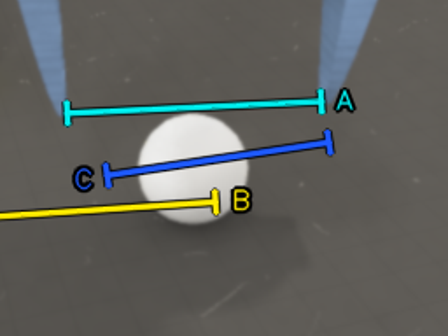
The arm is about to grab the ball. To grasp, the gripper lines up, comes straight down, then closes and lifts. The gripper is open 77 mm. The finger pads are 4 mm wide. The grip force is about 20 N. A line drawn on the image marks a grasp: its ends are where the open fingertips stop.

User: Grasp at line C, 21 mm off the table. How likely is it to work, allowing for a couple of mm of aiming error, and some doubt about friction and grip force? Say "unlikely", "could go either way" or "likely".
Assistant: likely
